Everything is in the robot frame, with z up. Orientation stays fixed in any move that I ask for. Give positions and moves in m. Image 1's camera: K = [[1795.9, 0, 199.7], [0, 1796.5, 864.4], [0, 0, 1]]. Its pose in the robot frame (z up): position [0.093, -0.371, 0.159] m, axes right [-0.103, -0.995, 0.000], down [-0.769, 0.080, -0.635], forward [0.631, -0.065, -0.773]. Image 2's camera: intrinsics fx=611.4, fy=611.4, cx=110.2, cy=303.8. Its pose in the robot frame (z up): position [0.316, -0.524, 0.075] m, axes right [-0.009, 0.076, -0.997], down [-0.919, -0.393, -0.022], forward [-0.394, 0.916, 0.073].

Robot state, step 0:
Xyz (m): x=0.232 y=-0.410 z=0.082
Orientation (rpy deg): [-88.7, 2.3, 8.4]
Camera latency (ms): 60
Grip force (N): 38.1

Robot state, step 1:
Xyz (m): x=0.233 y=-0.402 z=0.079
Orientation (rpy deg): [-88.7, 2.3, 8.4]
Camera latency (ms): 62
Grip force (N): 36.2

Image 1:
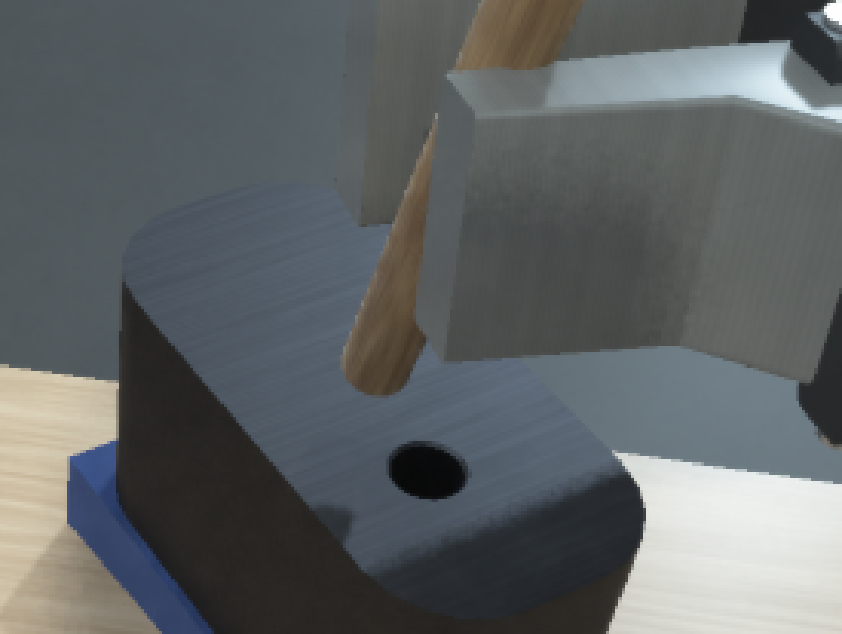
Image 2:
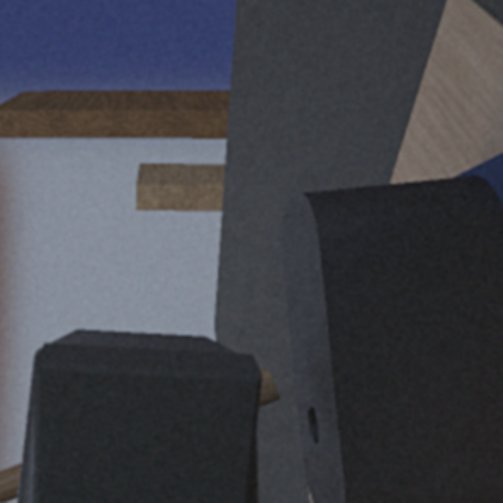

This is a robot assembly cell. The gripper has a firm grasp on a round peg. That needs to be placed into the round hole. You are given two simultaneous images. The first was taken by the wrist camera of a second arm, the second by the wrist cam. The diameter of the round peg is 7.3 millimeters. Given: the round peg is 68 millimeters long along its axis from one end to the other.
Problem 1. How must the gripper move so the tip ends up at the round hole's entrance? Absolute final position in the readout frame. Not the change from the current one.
x=0.226 y=-0.407 z=0.071

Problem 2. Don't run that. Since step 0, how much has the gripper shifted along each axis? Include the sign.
x=0.001 y=0.008 z=-0.003
